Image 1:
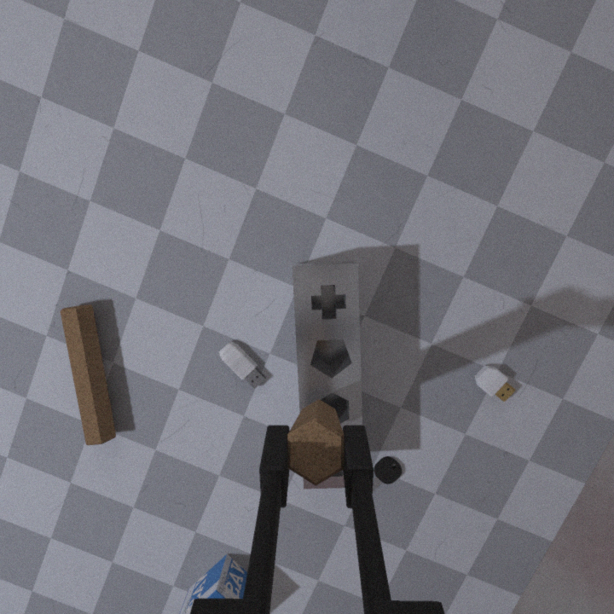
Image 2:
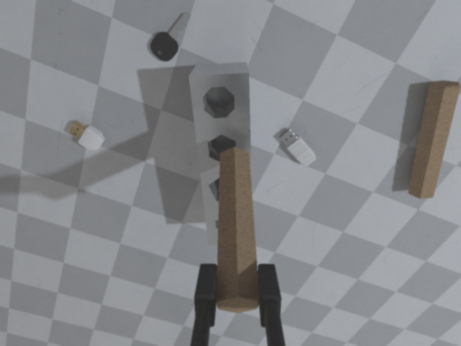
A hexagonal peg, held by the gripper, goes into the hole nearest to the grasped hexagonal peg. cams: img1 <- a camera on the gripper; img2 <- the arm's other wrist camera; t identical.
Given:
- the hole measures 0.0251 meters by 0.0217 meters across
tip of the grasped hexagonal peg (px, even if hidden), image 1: (318, 418)
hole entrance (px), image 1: (332, 410)
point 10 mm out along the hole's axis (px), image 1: (333, 416)
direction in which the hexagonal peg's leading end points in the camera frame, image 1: [0.04, 0.16, 0.99]
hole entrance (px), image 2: (222, 149)
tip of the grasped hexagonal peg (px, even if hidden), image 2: (234, 158)
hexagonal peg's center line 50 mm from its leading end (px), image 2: (235, 212)
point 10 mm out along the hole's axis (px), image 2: (221, 154)
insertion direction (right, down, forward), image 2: [0.01, -0.48, 0.88]
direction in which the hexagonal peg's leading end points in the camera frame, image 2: [-0.01, -0.72, 0.69]
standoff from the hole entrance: 15 mm
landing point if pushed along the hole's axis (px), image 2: (234, 149)
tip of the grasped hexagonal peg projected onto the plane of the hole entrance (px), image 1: (318, 409)
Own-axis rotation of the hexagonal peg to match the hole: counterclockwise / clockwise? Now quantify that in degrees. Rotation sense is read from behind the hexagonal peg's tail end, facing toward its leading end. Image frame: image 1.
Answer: counterclockwise, 2°
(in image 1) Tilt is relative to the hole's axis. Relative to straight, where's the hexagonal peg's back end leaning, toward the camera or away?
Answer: It's leaning toward the camera.
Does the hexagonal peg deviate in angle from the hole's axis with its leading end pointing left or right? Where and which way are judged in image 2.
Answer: left
